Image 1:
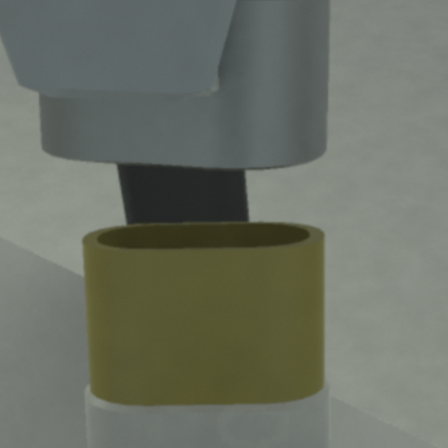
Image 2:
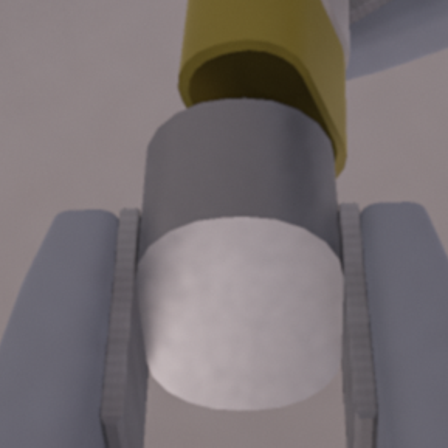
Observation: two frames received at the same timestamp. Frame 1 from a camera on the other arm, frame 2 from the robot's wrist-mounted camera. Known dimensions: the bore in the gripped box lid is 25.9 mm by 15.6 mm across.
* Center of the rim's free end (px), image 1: (203, 235)
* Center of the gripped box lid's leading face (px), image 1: (182, 149)
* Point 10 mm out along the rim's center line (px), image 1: (201, 135)
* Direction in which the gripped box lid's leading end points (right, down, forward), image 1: [0.00, 0.96, 0.28]
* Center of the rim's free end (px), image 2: (264, 122)
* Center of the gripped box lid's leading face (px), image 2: (241, 200)
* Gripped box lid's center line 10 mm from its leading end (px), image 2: (241, 277)
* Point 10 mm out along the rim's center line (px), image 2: (260, 195)
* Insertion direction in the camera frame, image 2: [0.05, -0.67, 0.74]
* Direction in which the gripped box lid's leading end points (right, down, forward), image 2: [0.00, -0.64, 0.77]
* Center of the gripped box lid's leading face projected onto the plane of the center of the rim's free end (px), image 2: (245, 140)
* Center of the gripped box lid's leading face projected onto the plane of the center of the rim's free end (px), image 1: (185, 230)
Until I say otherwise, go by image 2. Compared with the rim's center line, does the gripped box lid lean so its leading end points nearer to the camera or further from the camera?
Further
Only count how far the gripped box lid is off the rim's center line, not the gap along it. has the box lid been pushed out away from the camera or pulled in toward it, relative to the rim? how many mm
pushed out away from the camera, 3.0 mm
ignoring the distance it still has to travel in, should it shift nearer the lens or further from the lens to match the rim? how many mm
nearer the lens, 3.0 mm
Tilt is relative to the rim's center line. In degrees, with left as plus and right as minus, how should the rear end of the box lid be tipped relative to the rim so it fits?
+3°
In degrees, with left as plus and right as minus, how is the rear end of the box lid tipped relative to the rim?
-3°
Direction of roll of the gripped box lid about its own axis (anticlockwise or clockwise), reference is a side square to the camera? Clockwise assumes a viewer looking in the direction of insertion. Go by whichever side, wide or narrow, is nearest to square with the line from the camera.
Anticlockwise
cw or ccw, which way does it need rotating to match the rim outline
ccw
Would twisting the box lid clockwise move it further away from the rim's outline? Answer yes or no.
Yes
